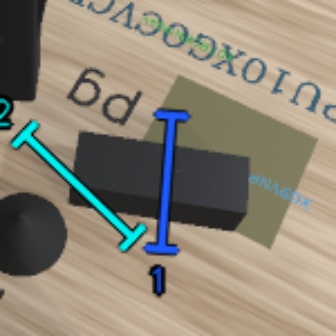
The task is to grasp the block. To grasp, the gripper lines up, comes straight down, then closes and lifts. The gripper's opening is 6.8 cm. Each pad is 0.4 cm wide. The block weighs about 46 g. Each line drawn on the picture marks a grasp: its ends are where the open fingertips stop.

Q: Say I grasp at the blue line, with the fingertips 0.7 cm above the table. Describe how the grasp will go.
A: It's held firmly, and lifts cleanly.
